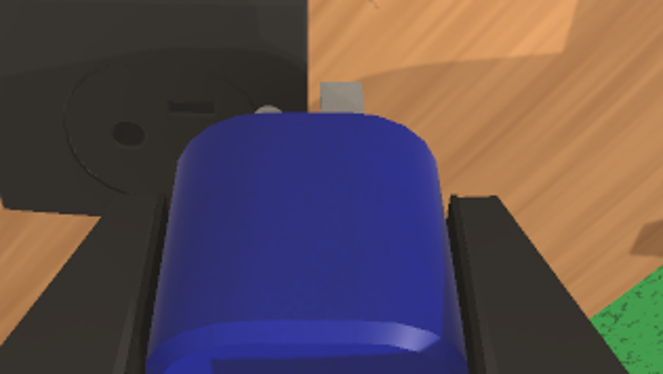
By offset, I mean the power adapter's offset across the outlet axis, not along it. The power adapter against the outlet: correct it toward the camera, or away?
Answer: away
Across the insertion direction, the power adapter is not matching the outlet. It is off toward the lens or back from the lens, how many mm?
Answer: Toward the lens, 10 mm.
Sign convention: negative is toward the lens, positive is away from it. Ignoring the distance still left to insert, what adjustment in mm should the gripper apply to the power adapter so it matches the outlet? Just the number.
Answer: 10
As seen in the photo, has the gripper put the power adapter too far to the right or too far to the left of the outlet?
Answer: It has put it too far to the right.
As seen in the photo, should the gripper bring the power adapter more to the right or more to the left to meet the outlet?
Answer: It should bring it more to the left.
